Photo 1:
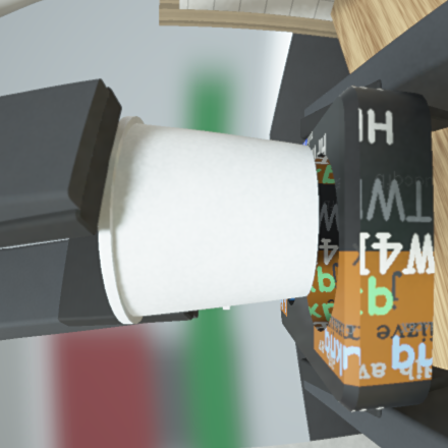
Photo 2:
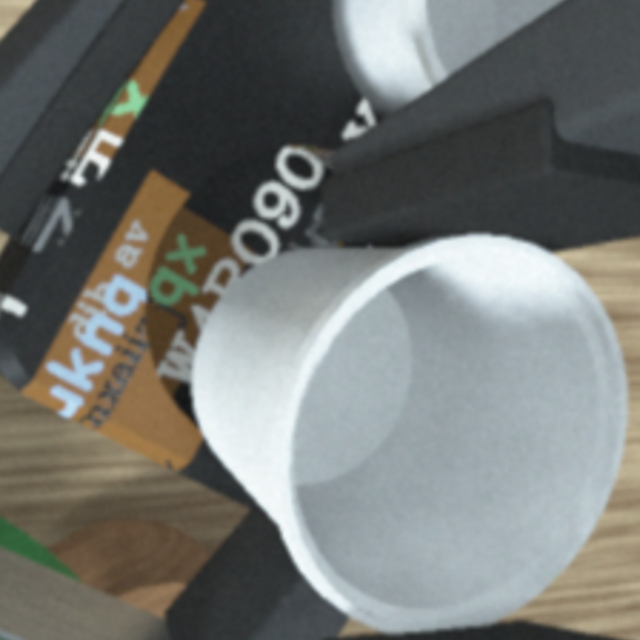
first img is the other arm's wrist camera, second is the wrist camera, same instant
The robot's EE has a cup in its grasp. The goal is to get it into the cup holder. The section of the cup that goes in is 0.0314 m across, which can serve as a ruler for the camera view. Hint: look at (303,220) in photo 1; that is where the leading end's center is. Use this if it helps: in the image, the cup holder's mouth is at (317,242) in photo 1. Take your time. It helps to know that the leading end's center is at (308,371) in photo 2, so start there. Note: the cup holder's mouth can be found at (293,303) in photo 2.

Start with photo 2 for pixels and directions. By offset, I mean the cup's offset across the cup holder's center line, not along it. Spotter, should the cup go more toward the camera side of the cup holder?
Yes
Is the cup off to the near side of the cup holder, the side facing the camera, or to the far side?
far
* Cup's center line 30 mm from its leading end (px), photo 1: (159,220)
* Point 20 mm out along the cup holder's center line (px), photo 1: (228,242)
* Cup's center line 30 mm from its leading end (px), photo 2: (433,427)
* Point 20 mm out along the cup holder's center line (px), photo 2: (369,329)
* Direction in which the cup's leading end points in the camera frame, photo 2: [-0.49, -0.24, 0.84]
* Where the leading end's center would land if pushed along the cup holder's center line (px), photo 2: (293,364)
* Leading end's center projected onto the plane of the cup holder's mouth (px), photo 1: (323,221)
